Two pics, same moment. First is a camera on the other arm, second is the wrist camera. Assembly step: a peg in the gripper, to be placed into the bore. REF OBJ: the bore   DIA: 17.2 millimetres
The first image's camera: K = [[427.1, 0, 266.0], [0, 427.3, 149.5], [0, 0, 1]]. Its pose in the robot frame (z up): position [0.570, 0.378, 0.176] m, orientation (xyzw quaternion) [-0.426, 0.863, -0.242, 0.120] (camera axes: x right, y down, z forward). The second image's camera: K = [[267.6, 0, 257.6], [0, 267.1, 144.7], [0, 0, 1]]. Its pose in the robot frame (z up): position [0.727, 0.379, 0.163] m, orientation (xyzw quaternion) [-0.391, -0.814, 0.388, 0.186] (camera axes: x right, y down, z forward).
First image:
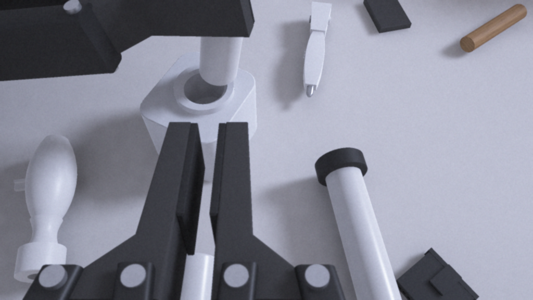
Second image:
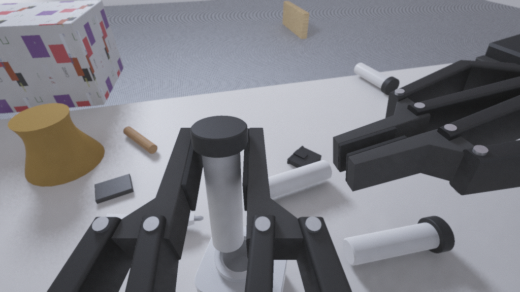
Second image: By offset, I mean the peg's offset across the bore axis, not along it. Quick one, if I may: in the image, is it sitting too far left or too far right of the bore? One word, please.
left

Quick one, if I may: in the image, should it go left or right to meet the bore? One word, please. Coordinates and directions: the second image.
right

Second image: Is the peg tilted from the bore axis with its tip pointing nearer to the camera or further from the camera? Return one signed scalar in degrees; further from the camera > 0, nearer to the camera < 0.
-10

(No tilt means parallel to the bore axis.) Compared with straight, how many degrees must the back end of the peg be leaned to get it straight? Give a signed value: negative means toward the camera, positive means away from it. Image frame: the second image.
-10°

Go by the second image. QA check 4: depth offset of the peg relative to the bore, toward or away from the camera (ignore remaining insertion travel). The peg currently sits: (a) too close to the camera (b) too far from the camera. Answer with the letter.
b

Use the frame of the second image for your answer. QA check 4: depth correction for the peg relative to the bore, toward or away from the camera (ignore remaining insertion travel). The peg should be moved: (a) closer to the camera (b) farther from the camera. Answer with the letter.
a

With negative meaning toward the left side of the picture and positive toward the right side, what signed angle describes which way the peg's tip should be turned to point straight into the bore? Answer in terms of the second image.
+2°

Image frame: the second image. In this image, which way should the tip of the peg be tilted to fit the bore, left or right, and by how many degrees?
Right, 2 degrees
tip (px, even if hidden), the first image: x=218, y=71
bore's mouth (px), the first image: x=203, y=85
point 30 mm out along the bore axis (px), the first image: x=193, y=31
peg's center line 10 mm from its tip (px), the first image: x=219, y=55
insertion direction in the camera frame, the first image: [0.00, 0.52, 0.85]
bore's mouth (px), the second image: x=239, y=253
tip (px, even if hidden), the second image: x=228, y=240
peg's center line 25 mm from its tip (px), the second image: x=225, y=202
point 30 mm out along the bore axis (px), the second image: x=236, y=217
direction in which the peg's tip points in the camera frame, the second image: [0.00, 0.87, 0.49]
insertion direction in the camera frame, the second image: [0.00, 0.78, 0.63]
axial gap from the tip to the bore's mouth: 4 mm
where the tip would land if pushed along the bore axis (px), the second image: x=228, y=244
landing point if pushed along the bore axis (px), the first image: x=218, y=77

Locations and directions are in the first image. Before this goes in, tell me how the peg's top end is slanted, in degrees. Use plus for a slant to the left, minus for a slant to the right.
-9°

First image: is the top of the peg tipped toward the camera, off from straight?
yes
